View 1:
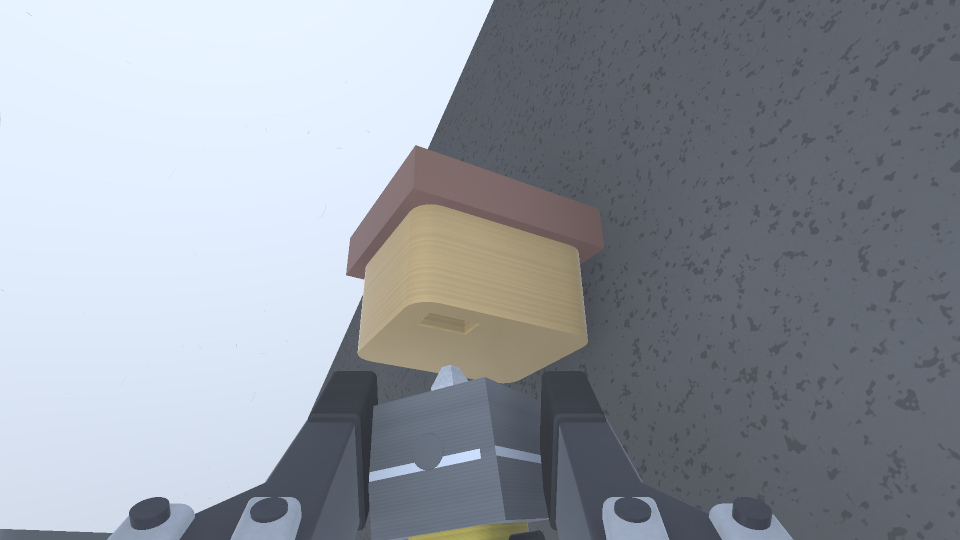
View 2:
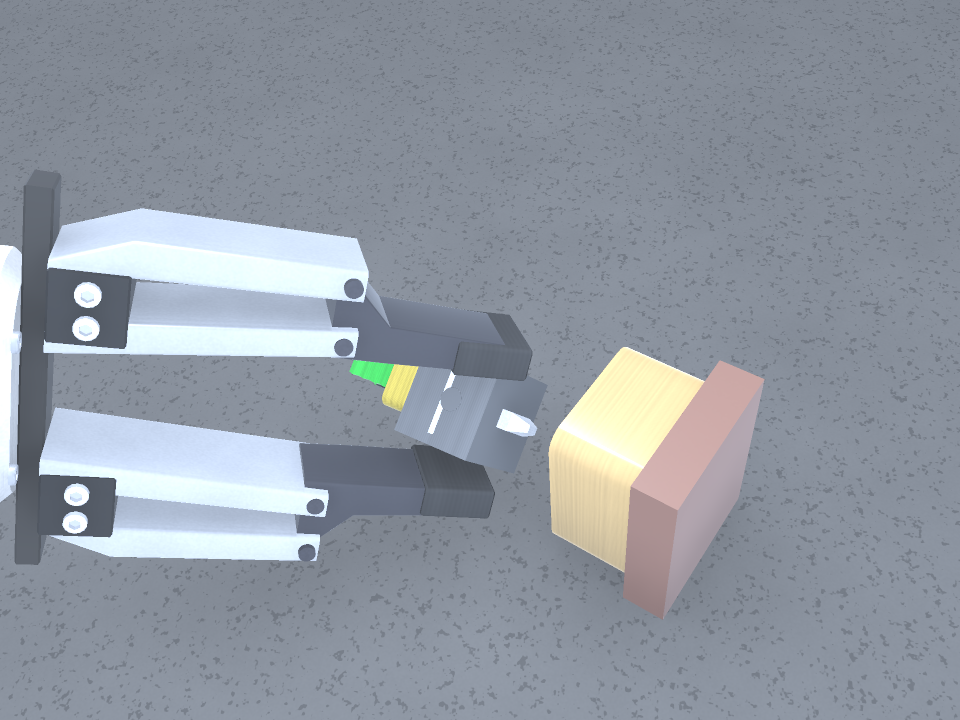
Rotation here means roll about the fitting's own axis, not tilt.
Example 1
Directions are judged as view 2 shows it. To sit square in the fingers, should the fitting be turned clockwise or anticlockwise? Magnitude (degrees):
26° anticlockwise

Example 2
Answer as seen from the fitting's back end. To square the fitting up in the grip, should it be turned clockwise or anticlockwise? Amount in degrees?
26° clockwise

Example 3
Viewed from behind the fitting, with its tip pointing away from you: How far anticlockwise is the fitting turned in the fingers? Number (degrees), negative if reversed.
26

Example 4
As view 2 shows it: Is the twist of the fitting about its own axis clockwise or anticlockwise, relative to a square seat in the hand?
clockwise
